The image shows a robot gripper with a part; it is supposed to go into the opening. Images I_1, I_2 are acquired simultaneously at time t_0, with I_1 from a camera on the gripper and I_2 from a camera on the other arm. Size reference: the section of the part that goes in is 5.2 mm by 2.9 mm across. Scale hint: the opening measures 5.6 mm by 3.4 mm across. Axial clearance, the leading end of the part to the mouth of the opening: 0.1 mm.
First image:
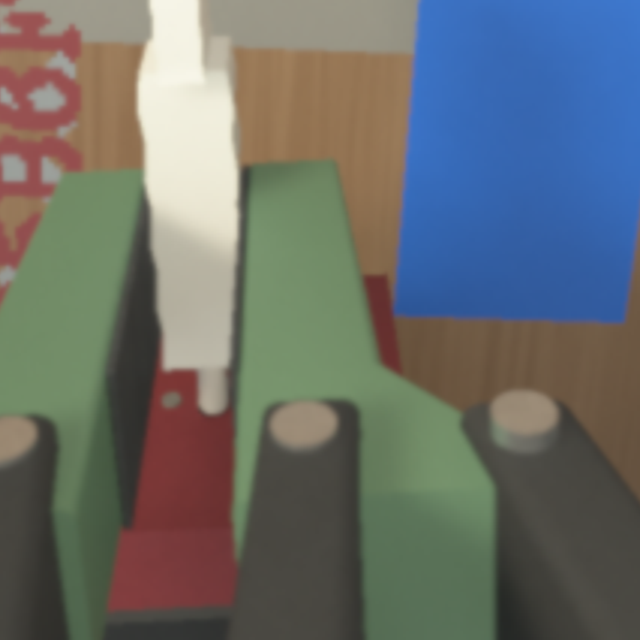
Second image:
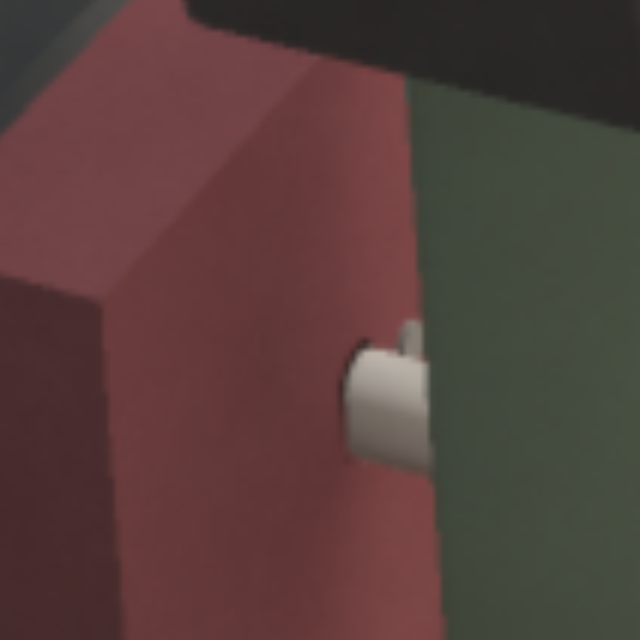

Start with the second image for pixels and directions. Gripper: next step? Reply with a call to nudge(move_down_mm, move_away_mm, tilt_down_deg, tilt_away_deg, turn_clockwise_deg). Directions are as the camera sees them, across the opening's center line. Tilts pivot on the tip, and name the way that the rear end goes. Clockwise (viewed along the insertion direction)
nudge(0.0, 0.0, 0, 0, 0)
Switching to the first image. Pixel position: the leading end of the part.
(214,398)
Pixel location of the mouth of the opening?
(214,399)
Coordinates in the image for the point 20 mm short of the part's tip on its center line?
(201,233)
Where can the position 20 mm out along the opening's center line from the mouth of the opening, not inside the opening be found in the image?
(201,235)
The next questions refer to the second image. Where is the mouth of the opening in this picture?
(357,401)
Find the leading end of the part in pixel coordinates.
(361,402)
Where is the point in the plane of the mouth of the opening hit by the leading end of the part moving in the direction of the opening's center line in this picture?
(357,401)
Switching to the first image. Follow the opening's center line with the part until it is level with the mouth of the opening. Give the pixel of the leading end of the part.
(214,399)
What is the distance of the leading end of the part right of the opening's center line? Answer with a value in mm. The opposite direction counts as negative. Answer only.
0
